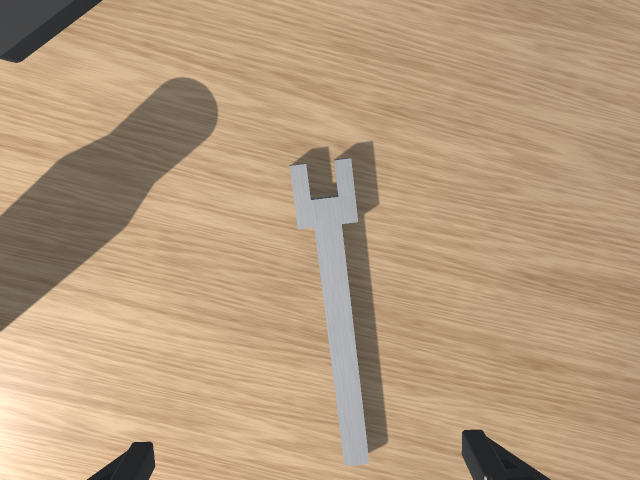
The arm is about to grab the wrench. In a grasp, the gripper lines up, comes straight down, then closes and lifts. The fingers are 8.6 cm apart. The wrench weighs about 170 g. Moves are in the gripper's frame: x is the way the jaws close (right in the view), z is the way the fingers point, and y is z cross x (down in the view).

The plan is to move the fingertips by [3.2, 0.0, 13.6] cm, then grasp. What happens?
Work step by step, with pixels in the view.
Open fingertips: [290, 302] and [450, 296]
Their height above the table: 0.2 cm
Way in: clear.
The fingers overlap it by 0.6 cm from their tips.
Width at the pads: 1.3 cm
Once gripped, the pads press on it head-on.
Weight: about 170 g
Center of mass: [337, 305], 0.2 cm horizontally from the middle of where it's gripped
The pads can hold that.
Answer: It's held firmly, and lifts cleanly.
